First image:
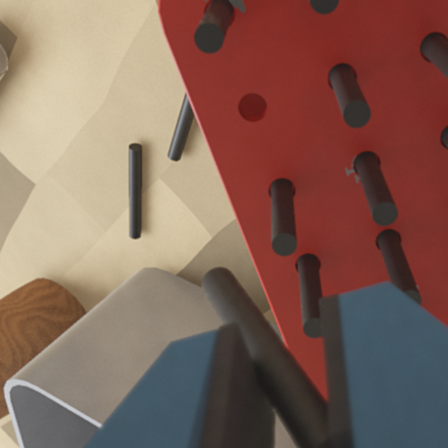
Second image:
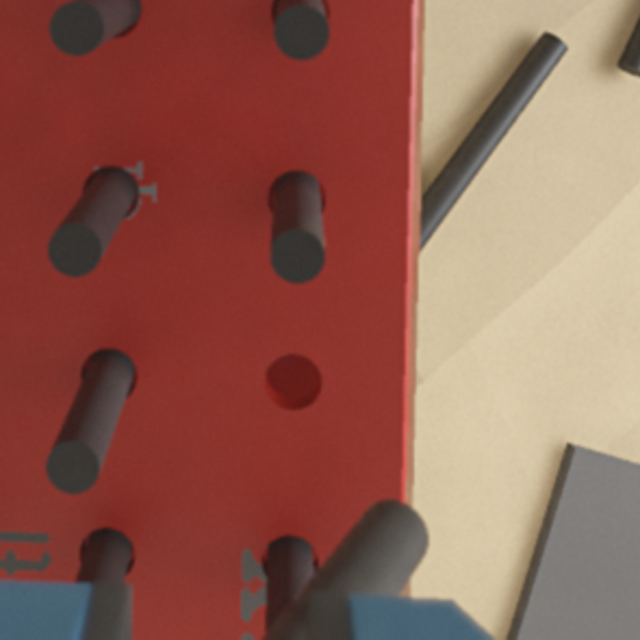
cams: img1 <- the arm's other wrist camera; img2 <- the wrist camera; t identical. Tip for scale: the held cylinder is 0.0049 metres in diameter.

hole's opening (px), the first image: [252, 107]
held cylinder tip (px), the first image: [218, 282]
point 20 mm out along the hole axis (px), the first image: [250, 135]
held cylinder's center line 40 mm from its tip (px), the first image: [322, 439]
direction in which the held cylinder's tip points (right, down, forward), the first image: [-0.34, -0.36, 0.87]
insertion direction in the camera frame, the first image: [-0.03, -0.48, 0.88]
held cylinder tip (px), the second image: [394, 534]
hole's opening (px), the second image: [293, 382]
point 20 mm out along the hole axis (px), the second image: [293, 445]
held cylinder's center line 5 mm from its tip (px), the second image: [374, 562]
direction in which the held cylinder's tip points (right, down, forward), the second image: [0.39, -0.05, 0.92]
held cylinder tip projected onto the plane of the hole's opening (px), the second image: [357, 312]
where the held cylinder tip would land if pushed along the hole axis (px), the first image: [235, 151]
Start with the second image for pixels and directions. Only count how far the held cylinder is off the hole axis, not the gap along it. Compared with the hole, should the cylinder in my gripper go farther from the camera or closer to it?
It should go farther from the camera.
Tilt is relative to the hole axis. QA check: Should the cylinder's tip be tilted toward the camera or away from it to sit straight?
The tip should be tilted 2° toward the camera.
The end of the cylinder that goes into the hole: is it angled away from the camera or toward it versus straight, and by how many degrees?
Away from the camera, 2°
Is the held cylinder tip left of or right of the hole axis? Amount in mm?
right, 7.4 mm
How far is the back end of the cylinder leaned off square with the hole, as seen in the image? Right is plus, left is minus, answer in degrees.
-19°
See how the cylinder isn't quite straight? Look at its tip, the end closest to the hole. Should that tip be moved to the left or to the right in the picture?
Left
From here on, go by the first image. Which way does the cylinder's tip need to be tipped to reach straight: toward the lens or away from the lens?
Toward the lens, by 8°.
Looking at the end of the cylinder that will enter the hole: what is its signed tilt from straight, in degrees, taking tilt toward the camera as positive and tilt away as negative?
-8°
